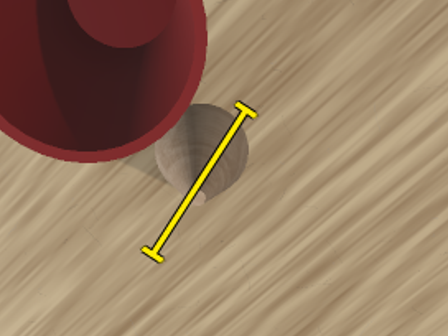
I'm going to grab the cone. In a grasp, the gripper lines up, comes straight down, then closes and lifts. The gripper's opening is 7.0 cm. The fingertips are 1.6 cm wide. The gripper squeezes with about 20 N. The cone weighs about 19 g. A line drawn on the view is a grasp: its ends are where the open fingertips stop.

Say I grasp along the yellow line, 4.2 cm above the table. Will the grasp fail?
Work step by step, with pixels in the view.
Open fingertips: [152, 254] and [245, 109]
Way in: clear.
The fingers overlap it by 1.9 cm from their tips.
Width at the pads: 1.6 cm
Once gripped, the pads press on it about 15° from head-on.
Weight: about 19 g
Center of mass: [200, 163], 0.0 cm horizontally from the middle of where it's gripped
The pads can hold that.
Answer: No
